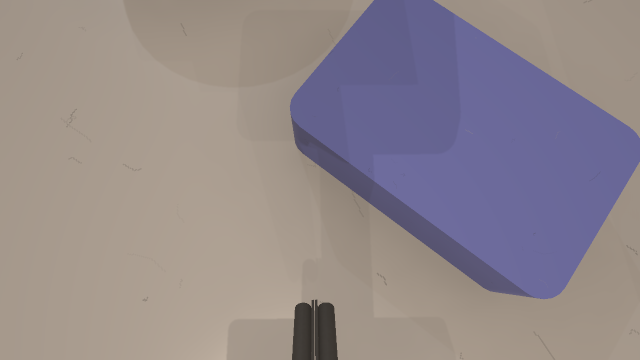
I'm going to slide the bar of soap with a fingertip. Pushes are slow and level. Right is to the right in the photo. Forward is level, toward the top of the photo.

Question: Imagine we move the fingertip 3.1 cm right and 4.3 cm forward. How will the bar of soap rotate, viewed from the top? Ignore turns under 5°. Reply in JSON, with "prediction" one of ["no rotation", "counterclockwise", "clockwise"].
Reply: {"prediction": "no rotation"}

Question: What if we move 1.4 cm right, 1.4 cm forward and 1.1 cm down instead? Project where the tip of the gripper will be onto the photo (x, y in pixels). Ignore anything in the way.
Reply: (361, 276)
